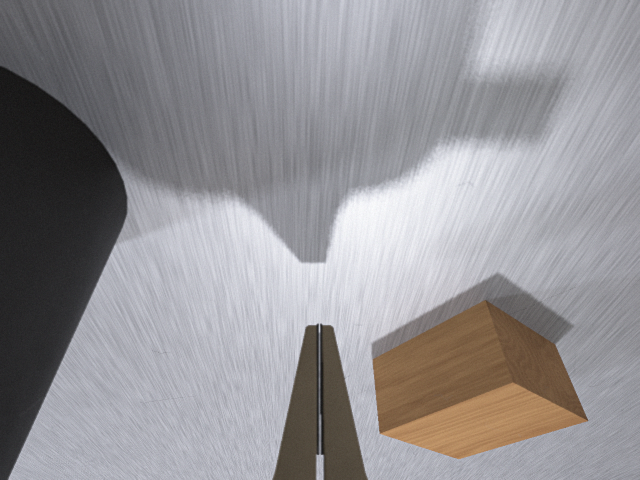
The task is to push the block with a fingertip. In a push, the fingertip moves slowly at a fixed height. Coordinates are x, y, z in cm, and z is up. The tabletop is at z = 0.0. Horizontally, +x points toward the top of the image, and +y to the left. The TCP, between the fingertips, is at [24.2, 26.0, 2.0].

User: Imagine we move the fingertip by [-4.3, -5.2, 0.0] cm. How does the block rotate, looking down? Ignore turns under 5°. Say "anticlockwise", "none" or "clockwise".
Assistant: none

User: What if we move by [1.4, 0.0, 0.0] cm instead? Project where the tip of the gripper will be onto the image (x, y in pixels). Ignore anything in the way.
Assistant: [319, 303]

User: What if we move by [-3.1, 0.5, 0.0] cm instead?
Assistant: [305, 380]

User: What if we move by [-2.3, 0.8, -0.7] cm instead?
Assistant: [296, 349]
